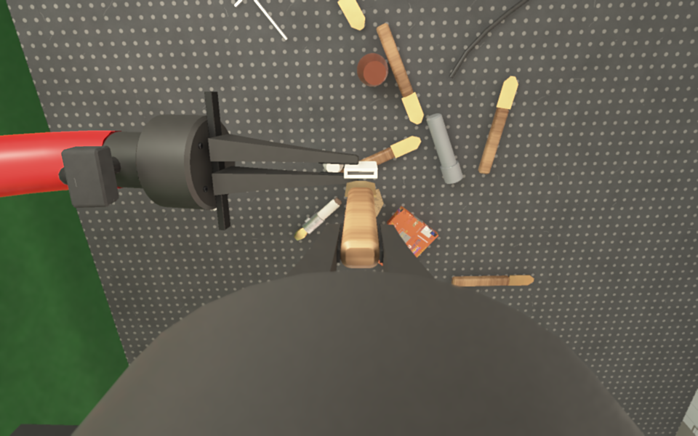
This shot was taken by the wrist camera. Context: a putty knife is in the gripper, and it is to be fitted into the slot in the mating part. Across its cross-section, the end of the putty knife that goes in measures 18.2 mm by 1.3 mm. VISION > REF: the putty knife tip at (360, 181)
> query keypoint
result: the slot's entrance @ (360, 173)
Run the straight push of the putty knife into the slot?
Yes. It's lined up and straight, so guide it straight in.

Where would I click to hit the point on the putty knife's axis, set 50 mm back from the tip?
(360, 201)

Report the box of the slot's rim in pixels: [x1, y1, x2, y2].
[347, 171, 374, 175]

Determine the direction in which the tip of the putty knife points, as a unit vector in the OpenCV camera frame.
[0.03, -0.31, 0.95]

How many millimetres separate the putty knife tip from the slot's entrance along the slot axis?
Can't tell exactly from nearly end-on: roughly 15 to 45 mm. A look from the side would help.

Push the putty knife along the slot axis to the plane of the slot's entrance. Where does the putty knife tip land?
(360, 173)
